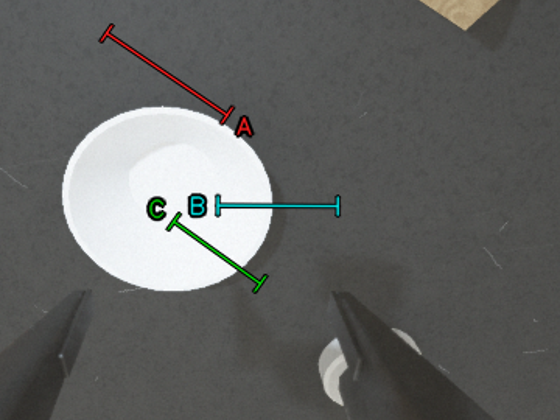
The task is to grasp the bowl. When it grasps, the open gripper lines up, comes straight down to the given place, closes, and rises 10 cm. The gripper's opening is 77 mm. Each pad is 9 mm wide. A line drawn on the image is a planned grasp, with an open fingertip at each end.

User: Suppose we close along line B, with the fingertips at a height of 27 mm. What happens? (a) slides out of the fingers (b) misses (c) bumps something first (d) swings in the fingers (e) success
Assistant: d
